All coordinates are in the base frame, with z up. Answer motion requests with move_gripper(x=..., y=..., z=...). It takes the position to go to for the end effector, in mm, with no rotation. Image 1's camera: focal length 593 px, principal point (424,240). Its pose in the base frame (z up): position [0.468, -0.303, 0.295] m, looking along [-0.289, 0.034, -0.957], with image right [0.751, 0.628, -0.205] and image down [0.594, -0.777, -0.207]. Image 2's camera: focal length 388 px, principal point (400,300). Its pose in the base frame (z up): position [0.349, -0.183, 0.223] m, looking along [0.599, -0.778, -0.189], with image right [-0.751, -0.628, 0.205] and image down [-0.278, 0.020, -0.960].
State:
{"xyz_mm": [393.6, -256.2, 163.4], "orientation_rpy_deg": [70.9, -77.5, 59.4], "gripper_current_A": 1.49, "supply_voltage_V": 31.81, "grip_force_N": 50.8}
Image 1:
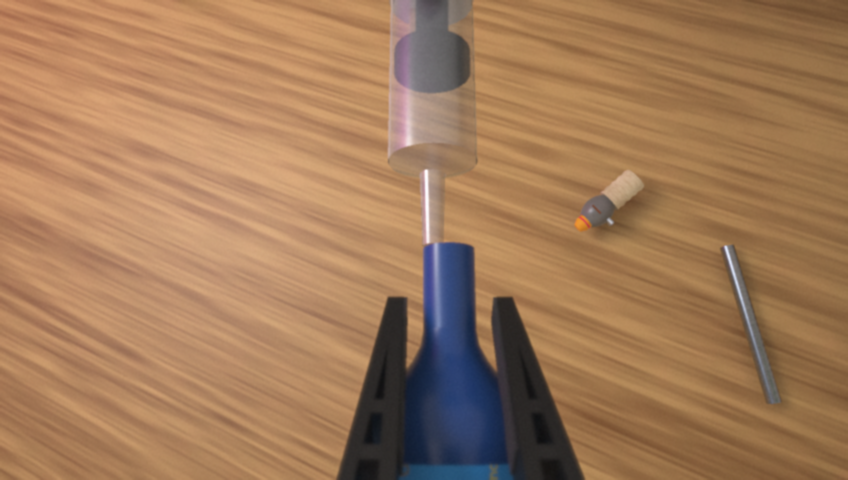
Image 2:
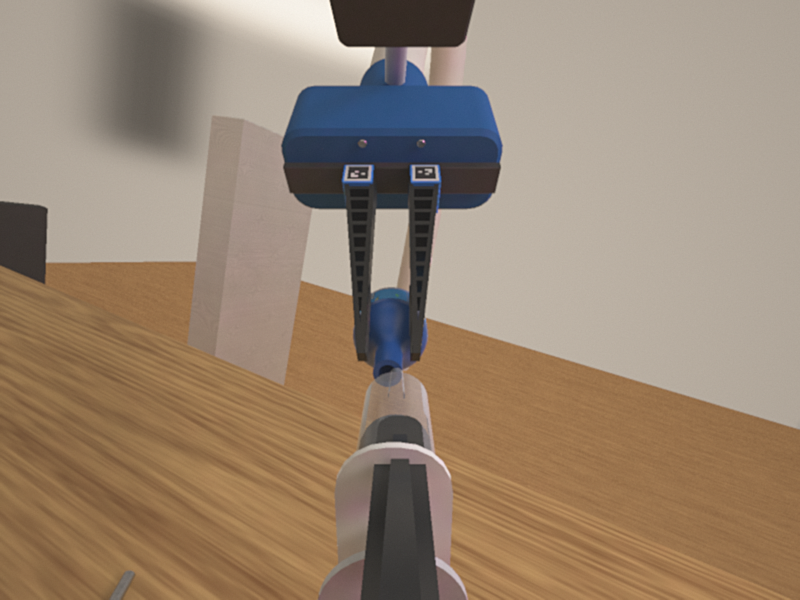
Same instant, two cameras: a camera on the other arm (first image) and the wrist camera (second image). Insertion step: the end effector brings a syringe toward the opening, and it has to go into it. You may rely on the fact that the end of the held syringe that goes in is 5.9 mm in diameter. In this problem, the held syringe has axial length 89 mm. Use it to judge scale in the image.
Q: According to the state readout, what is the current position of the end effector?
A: [393.6, -256.2, 163.4]

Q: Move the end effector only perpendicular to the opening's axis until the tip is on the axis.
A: move_gripper(x=396.2, y=-254.0, z=162.3)
